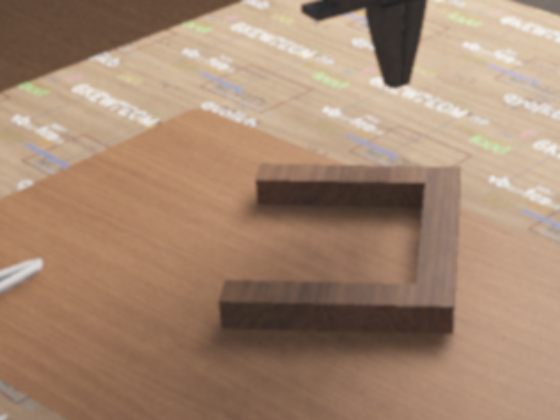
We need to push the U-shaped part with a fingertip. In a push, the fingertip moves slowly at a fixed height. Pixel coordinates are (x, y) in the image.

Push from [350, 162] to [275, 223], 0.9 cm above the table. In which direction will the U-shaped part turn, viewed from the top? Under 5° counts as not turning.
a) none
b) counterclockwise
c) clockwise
b
